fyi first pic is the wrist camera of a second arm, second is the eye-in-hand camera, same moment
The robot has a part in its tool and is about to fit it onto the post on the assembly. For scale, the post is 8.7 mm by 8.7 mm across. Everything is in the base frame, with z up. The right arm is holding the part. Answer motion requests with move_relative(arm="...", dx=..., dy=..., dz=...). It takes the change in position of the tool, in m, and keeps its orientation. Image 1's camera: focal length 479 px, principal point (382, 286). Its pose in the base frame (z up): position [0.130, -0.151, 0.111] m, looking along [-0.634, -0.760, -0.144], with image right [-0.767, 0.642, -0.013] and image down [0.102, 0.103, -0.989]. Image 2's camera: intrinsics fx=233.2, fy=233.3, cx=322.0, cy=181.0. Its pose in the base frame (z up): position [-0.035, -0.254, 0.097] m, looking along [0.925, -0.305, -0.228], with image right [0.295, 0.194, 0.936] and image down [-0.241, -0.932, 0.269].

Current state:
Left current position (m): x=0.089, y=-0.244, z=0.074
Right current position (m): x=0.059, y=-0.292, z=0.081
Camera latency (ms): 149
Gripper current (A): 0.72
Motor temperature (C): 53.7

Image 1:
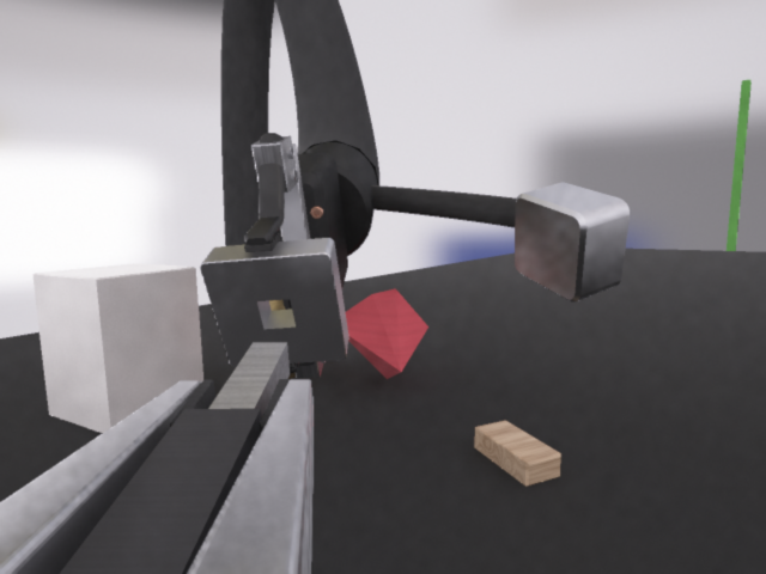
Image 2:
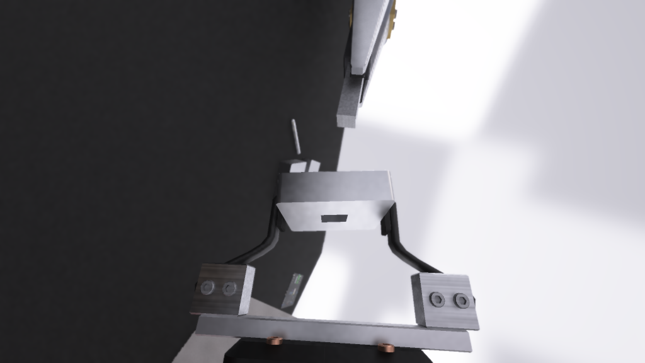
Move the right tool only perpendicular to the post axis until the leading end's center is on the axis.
move_relative(arm="right", dx=-0.005, dy=0.004, dz=0.000)

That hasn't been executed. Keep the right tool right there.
move_relative(arm="right", dx=0.000, dy=0.000, dz=0.000)
